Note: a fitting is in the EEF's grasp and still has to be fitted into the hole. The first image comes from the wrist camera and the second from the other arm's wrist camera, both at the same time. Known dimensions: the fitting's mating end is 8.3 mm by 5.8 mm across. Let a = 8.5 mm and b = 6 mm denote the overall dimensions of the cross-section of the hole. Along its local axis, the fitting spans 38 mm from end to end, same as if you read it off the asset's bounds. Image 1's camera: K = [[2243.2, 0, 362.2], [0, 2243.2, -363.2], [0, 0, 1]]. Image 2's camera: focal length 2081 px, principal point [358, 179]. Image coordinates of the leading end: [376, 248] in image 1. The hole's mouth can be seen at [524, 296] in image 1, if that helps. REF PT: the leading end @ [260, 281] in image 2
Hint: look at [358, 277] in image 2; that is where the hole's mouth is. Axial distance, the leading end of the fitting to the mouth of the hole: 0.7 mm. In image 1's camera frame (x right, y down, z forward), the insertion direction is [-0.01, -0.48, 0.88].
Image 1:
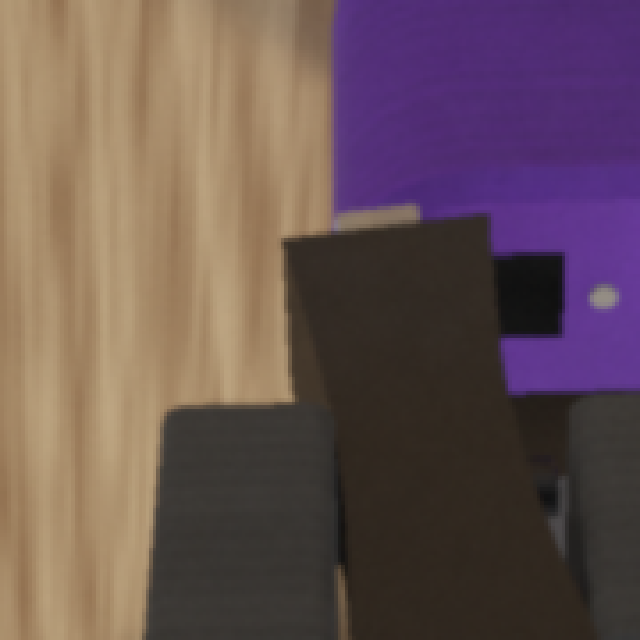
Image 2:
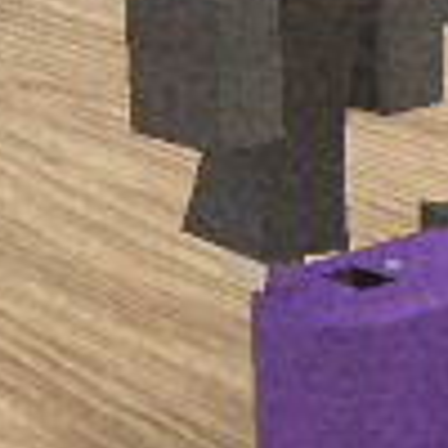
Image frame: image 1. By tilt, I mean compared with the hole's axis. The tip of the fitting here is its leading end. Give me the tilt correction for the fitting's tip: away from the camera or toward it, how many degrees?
Away from the camera, 3°
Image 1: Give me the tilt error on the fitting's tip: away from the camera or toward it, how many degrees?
Toward the camera, 3°
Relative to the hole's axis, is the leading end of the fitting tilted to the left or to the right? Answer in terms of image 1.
Left
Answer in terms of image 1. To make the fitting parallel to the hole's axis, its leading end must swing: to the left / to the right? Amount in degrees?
8 degrees right
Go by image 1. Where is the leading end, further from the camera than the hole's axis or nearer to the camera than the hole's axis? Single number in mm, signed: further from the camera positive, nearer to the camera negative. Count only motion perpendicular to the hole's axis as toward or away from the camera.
-6
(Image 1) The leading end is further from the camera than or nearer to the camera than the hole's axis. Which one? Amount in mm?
6 mm nearer
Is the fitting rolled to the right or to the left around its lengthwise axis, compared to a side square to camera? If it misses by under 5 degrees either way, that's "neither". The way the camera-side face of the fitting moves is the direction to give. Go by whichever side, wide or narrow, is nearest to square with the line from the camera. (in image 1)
Right
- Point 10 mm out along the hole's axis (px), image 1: [534, 402]
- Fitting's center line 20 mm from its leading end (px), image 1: [423, 478]
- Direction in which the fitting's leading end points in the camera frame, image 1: [-0.15, -0.51, 0.85]
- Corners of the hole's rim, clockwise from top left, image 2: [317, 275], [353, 265], [399, 279], [363, 290]
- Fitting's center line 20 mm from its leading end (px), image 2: [276, 120]
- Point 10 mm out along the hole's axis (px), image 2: [356, 199]
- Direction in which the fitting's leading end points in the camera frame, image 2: [-0.10, 0.97, 0.20]
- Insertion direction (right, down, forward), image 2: [0.02, 0.97, 0.26]
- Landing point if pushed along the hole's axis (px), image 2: [261, 286]
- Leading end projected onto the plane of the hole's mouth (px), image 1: [376, 241]
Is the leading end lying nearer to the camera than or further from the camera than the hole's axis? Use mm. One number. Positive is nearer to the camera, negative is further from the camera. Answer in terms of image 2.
3
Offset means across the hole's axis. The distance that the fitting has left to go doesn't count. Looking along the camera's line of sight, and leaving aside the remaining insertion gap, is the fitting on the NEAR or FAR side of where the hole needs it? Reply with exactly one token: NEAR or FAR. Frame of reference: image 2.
NEAR
